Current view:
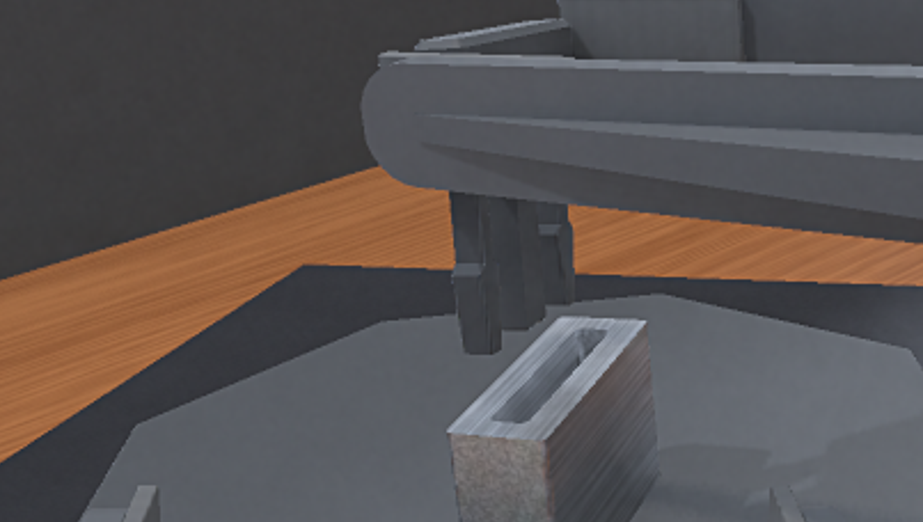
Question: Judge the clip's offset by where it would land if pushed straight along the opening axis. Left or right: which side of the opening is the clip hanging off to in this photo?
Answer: left

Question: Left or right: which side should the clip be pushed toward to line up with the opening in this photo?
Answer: right

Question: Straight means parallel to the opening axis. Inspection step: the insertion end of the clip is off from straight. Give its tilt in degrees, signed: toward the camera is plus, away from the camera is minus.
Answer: 7°

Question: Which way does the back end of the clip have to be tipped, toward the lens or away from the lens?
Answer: Toward the lens

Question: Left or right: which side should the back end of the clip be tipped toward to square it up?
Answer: Left

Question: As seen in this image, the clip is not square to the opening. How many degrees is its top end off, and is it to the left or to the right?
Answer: 2 degrees, to the right

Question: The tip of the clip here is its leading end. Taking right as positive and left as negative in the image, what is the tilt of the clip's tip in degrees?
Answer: -2°

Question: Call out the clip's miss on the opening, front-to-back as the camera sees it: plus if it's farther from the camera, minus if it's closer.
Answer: -7 mm

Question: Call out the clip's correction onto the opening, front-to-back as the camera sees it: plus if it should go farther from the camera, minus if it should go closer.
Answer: +7 mm

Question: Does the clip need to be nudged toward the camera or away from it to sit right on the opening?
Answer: Away from it
